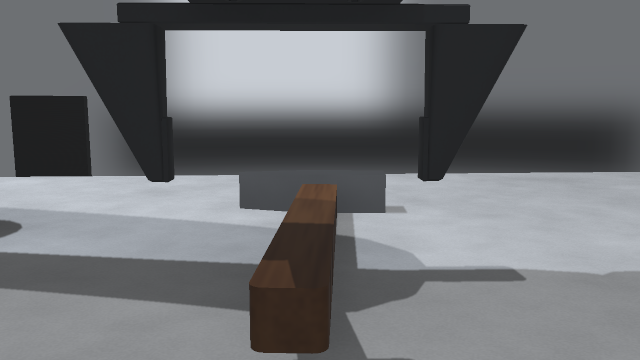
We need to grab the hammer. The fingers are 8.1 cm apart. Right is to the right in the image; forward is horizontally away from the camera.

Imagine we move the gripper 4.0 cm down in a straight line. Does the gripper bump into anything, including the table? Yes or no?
Yes
